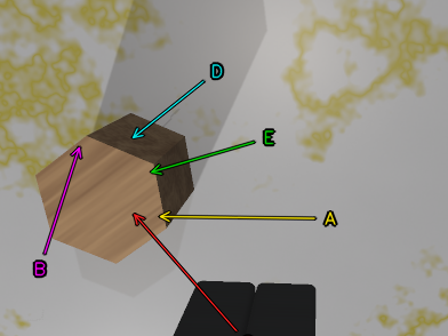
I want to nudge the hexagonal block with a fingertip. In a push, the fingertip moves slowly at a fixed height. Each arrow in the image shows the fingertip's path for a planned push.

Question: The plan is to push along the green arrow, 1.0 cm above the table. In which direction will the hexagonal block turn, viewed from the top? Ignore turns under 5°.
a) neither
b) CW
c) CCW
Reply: a
